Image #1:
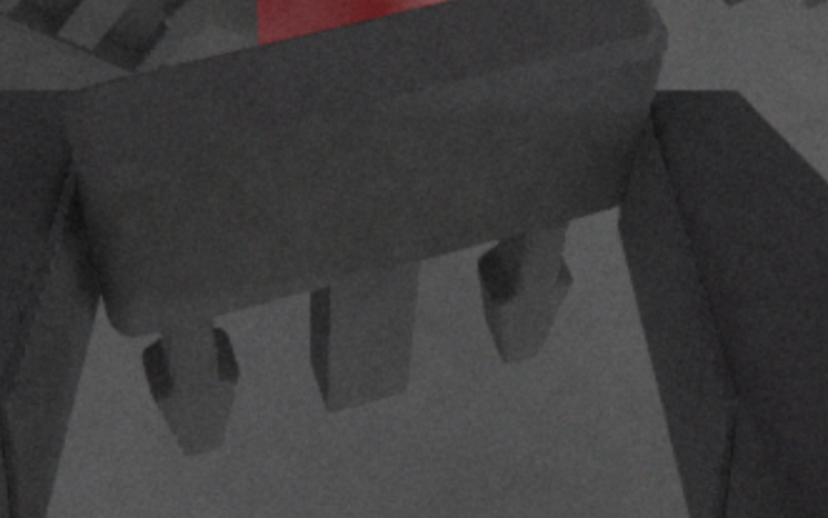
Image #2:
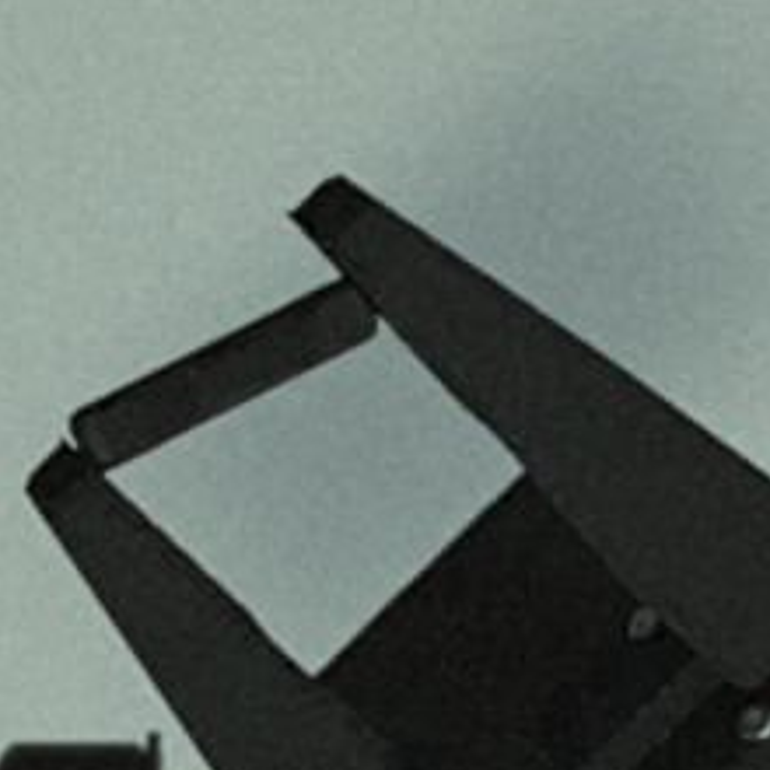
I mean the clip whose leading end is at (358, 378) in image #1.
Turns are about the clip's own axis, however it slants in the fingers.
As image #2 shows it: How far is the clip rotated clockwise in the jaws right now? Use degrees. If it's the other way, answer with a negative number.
18

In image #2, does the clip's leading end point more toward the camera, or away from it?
toward

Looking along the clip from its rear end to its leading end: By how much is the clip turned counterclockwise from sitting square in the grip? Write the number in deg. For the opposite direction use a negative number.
18

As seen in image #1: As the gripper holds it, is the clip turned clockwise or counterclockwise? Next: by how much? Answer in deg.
counterclockwise, 18°

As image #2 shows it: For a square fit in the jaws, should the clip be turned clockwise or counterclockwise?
counterclockwise
